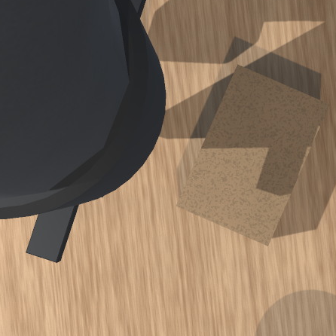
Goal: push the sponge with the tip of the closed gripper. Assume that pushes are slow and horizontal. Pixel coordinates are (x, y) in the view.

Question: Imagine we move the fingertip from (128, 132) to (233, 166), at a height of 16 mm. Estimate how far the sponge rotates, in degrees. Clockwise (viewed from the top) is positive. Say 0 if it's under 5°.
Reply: -9

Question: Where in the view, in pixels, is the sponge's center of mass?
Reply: (251, 155)
